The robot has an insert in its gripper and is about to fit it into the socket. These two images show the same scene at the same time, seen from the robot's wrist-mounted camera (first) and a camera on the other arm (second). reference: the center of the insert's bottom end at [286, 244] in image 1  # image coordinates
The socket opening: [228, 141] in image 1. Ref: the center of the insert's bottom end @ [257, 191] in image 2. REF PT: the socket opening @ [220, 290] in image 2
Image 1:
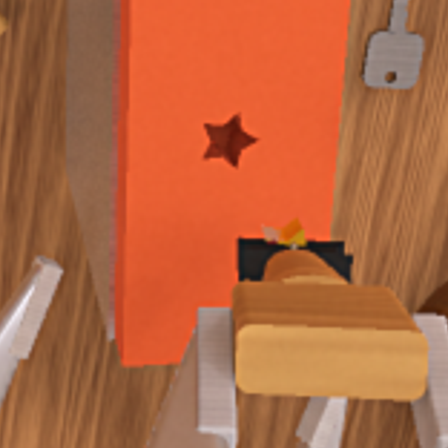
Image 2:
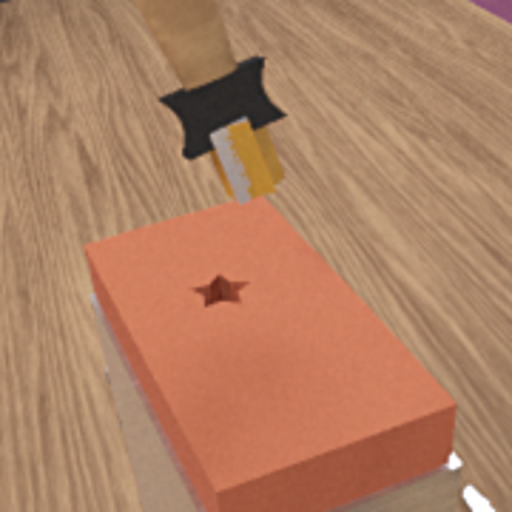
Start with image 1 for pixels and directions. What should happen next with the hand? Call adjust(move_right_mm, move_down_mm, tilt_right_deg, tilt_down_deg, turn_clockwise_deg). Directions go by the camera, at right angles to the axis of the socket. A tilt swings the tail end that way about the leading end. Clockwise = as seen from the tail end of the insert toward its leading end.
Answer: adjust(-5.9, -12.2, 11, 14, -1)
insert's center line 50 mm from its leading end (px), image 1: [308, 302]
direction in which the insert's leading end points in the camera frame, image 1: [0.04, -0.10, 0.99]
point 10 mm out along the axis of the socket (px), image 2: [215, 252]
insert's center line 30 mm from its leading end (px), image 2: [198, 48]
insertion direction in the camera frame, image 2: [0.08, 0.70, 0.71]
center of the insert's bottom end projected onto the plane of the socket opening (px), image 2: [268, 310]
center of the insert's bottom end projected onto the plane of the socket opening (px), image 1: [252, 190]
